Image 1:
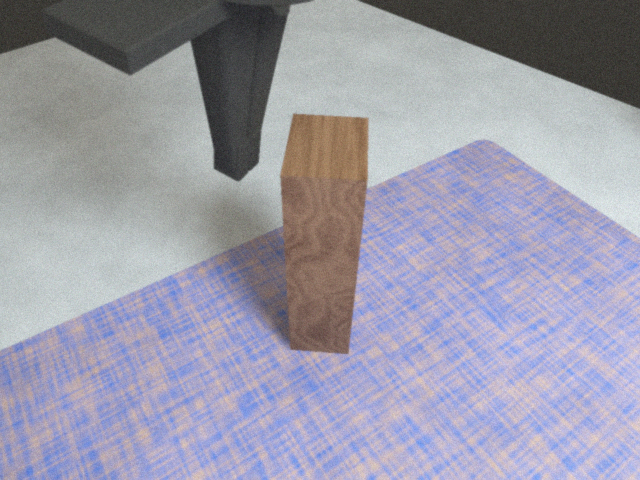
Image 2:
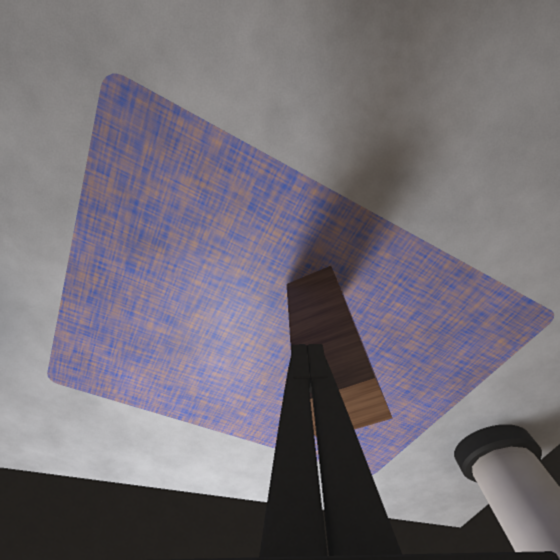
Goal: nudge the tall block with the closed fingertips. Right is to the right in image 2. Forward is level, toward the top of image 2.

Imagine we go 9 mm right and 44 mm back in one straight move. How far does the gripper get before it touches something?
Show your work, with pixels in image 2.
Path of the gripper's tip: (306, 352) to (319, 414)
Height above the table: 110 mm to 110 mm
After 12 mm, a finger hits the tall block at (324, 395).
Answer: About 12 mm
